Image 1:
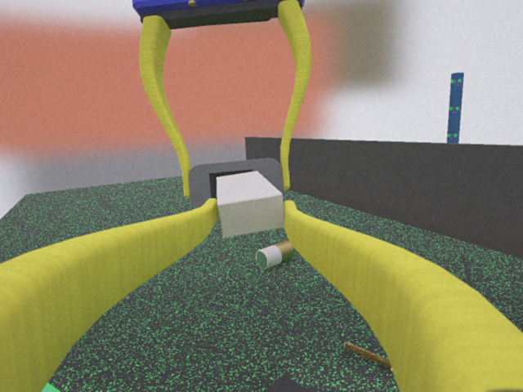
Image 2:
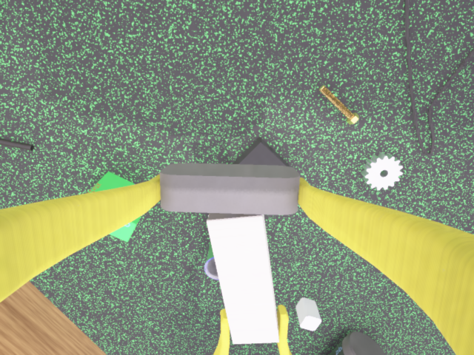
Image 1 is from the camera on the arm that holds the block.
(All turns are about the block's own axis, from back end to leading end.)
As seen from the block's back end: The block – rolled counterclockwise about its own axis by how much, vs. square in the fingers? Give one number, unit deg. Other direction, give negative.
9
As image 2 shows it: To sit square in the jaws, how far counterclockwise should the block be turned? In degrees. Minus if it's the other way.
9
